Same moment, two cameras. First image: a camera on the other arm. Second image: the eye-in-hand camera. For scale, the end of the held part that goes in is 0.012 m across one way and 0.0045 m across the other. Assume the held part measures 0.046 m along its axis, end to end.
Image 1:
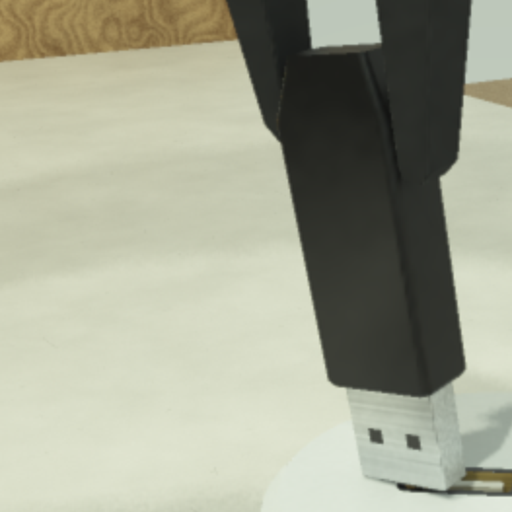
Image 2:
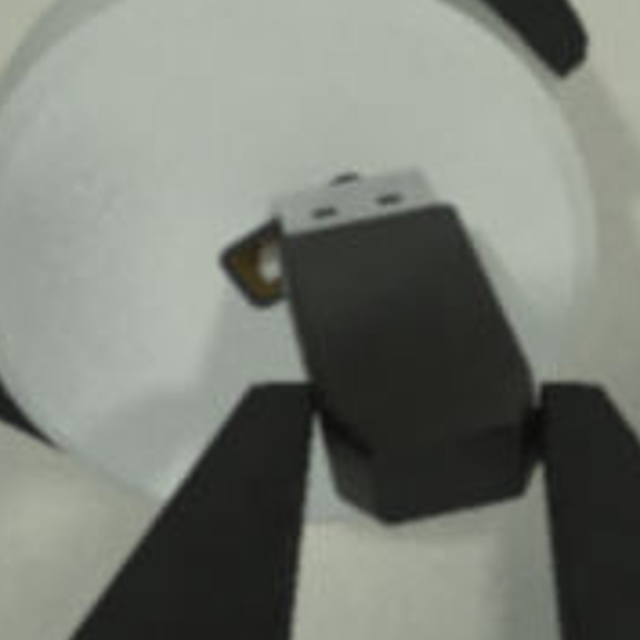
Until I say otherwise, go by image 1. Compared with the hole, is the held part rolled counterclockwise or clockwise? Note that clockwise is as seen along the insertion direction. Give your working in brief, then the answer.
Across its tip, its midline runs from (373, 469) to (456, 483)
Matched to the hole, that would run from (363, 478) to (464, 473)
So it's rolled about 25° clockwise
Answer: clockwise
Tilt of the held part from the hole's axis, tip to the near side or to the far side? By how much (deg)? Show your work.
If it were straight, the held part would be seen about 63° from end-on
It's seen about 65° from end-on
Its rear end leans 65 - 63 = 2° to the far side, so its tip points to the near side
Answer: 2° to the near side
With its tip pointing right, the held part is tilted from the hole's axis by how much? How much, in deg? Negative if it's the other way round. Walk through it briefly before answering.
Tip at (414, 476)
30 mm back along its center line: (369, 216)
If it were straight, that would be at (398, 216)
The difference has a component of 29.3 px left
At about 9.73 px/mm, that's 29.3 / 9.73 = 3.0 mm
Its rear end leans asin(3.0 / 30) = 6° that way, so its tip points right
Answer: 6
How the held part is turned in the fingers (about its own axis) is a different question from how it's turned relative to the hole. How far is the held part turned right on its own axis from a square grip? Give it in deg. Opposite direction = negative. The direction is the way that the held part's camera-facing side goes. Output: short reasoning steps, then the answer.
Across its tip, its midline runs from (373, 469) to (456, 483)
Square in the fingers, that would run from (378, 465) to (451, 487)
So it's rolled about 9° right
Answer: 9
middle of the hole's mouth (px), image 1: (460, 480)
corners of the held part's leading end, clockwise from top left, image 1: (361, 477), (384, 461), (467, 475), (445, 492)
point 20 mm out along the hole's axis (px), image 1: (454, 315)
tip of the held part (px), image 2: (351, 204)
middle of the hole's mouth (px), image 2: (305, 242)
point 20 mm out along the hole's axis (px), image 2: (311, 358)
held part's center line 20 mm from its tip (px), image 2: (388, 306)
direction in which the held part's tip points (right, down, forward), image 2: [-0.17, -0.45, 0.87]
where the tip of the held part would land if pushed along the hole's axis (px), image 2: (351, 200)
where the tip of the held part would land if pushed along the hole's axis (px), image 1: (414, 482)
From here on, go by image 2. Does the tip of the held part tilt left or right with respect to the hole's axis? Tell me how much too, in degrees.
6° left
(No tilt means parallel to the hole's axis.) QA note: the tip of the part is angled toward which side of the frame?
Left
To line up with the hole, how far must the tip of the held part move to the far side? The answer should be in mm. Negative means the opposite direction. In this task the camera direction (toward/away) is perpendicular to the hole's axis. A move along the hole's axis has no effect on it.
3.5
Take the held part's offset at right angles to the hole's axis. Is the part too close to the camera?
Yes.
